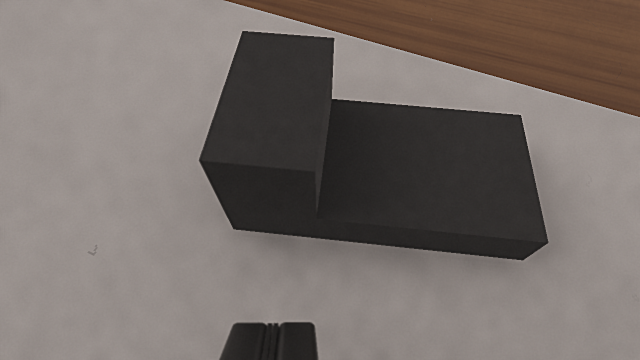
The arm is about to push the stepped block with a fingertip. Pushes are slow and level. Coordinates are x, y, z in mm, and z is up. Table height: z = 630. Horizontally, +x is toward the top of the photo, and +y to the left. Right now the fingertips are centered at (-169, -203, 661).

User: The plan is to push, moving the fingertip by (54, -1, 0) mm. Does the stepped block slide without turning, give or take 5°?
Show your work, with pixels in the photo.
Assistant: The push goes from (274, 339) to (289, 144).
In the photo, it goes mostly up.
The center of mass is at (349, 156). Projected to the push's height, it's at (352, 127).
The push's line passes left of the center of mass.
Pushing up, left of the center of mass, turns it clockwise.
Answer: No.
